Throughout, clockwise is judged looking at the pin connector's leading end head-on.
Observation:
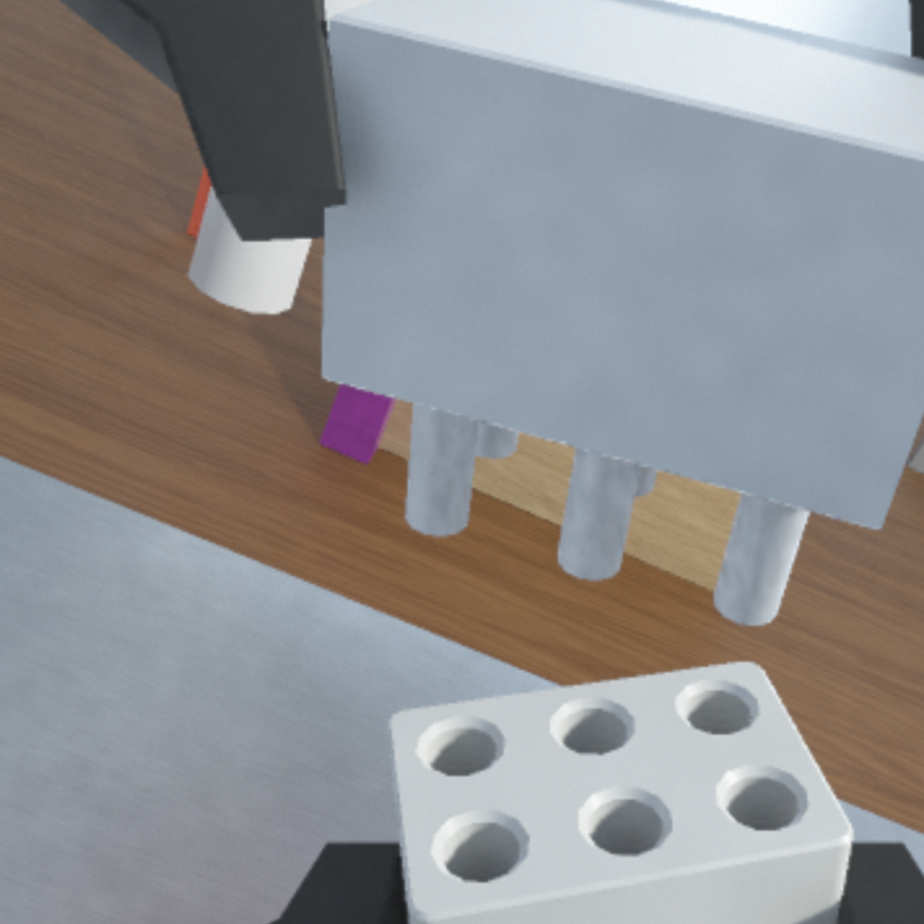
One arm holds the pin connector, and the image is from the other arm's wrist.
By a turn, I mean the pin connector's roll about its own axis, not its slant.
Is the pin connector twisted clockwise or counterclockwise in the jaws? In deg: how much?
Counterclockwise, 28°

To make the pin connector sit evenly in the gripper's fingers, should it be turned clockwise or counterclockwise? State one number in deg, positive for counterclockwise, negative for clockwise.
-28
